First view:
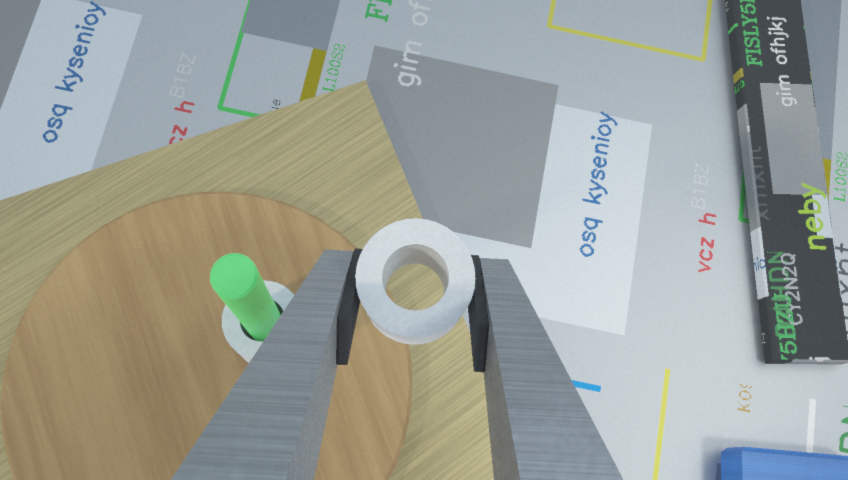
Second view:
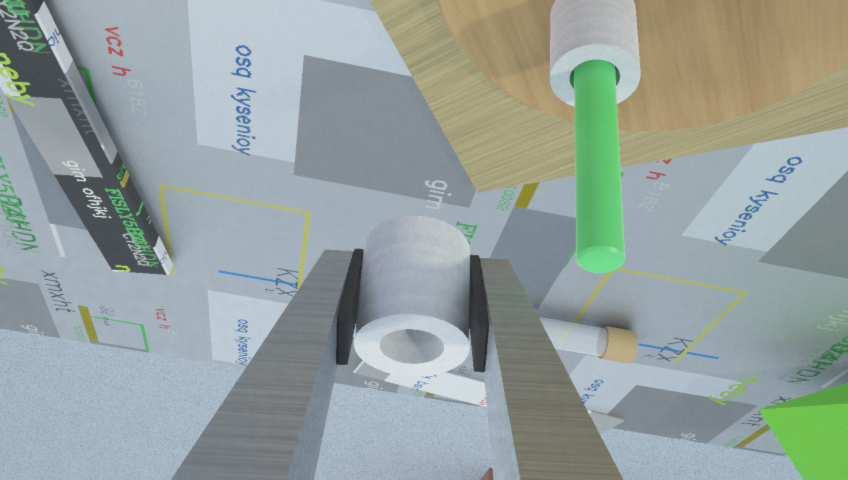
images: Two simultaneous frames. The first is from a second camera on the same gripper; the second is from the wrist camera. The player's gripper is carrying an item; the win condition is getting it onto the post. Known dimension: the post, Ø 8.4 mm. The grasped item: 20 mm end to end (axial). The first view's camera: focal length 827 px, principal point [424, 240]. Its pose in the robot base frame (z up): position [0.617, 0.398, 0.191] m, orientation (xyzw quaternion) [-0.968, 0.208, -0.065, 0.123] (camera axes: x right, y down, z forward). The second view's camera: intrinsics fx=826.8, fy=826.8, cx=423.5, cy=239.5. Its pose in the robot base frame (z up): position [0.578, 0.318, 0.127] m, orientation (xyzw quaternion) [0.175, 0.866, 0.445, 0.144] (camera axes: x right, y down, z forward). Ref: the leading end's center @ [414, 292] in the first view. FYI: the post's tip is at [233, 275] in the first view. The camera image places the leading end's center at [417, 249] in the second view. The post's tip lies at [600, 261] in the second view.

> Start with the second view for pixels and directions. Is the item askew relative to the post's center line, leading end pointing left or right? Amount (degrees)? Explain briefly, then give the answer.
Leading end at [417, 249]
10 mm back along its center line: [414, 296]
If it were straight, that would be at [411, 299]
The difference has a component of 3.7 px right
At about 5.98 px/mm, that's 3.7 / 5.98 = 0.6 mm
Its rear end leans asin(0.6 / 10) = 3° that way, so its leading end points left
Answer: 3° left
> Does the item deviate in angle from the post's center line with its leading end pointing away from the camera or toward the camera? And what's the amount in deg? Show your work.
If it were straight, the item would be seen about 57° from end-on
It's seen about 51° from end-on
Its rear end leans 57 - 51 = 6° toward the camera, so its leading end points away from the camera
Answer: 6° away
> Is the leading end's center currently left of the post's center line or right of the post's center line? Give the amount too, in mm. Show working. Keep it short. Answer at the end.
Leading end at [417, 249], post at [600, 261]
Gap along the axis ≈ 2.2 mm
Pushed straight on, it lands at [418, 239]
Its miss has a component of 183.1 px left
Scale that way ≈ 5.74 px/mm
Offset = 183.1 / 5.74 = 31.9 mm
Answer: 31.9 mm left
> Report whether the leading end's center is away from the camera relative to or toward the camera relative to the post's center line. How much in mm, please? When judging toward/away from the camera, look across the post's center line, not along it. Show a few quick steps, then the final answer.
The second view: leading end at [417, 249], post at [600, 261]
The first view: leading end at [414, 292], post at [233, 275]
Let g be the gap along the axis, d the offset away from the second view's camera, and s the offset to the right in the second view
s ≈ -31.9 mm
In the second view it looks -2.9 mm out along the axis: 0.84 g + 0.54 d + 0.07 s = -2.9
In the first view it looks -19.5 mm out along the axis: 0.27 g + 0.82 d + 0.51 s = -19.5
Solving: g = 2.2 mm, d = -4.7 mm
Answer: 4.7 mm toward
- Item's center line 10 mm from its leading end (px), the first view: [415, 285]
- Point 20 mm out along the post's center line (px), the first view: [214, 246]
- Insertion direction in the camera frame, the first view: [-0.08, 0.27, 0.96]
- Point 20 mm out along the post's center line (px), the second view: [603, 365]
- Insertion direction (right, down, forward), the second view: [0.09, -0.82, 0.56]
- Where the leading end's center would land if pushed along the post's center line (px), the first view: [413, 294]
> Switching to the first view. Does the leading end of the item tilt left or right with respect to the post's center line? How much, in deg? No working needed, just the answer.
3° right
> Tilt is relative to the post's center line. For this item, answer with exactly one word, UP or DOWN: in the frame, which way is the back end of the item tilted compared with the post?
DOWN
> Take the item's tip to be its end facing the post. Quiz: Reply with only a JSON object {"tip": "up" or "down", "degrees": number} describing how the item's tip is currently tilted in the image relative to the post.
{"tip": "up", "degrees": 5}
